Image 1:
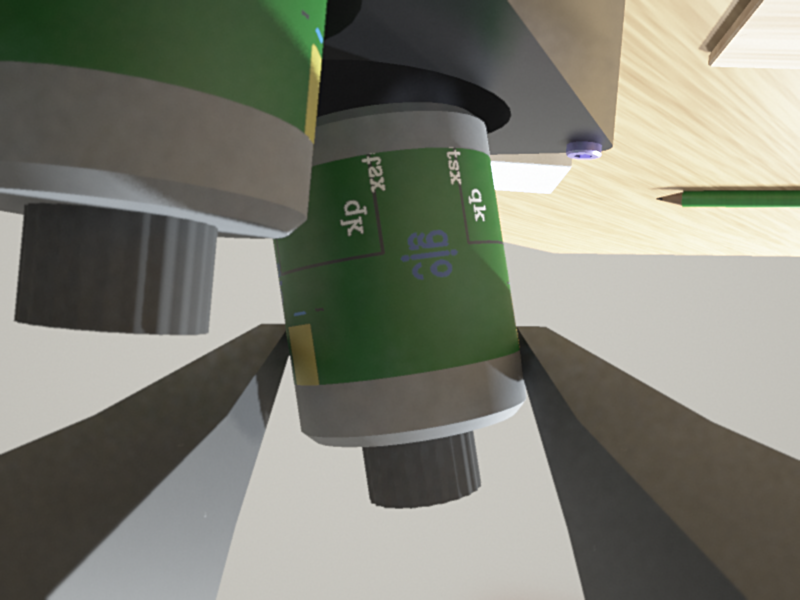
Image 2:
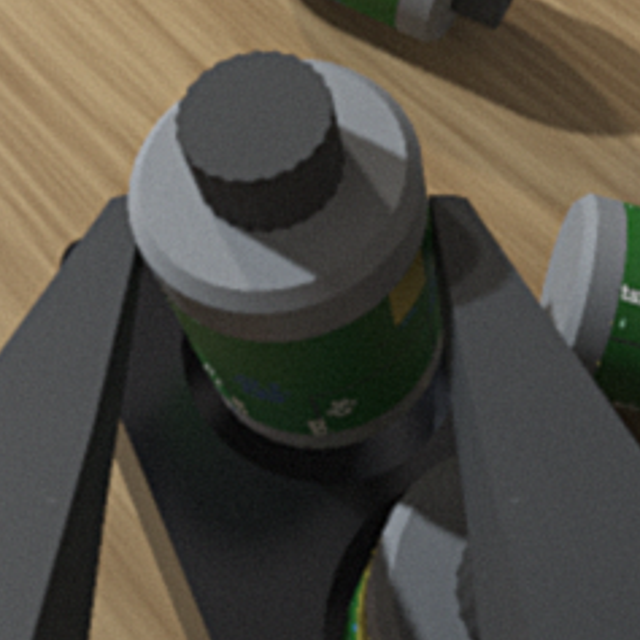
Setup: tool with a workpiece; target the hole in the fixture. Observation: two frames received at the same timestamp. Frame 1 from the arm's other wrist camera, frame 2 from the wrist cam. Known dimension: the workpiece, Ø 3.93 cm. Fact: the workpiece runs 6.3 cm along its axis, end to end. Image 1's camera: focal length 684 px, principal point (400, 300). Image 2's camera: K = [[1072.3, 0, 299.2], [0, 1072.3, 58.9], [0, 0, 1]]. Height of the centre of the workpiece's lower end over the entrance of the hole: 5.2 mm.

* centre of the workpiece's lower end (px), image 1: (372, 136)
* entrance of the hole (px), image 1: (376, 108)
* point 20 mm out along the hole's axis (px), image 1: (366, 221)
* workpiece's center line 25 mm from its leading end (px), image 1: (393, 277)
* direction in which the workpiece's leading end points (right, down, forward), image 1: [-0.15, -0.99, 0.02]
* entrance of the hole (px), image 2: (321, 341)
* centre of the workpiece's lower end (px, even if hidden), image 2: (325, 333)
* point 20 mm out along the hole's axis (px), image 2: (333, 285)
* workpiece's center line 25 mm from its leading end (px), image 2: (301, 261)
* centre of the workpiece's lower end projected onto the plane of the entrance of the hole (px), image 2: (322, 346)
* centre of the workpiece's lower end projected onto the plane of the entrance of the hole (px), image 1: (374, 107)
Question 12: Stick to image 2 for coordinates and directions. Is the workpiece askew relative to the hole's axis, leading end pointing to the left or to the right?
right
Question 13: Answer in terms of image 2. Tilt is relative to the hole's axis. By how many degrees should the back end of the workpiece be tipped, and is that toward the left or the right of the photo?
13°, toward the right.
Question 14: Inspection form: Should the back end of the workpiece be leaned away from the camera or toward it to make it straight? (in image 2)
The back end should be leaned 3° away from the camera.
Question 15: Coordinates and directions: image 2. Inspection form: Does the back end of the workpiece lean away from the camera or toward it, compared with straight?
The back end leans 3° toward the camera.
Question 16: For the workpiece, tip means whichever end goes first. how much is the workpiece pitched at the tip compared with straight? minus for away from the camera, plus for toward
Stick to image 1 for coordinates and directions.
-2°
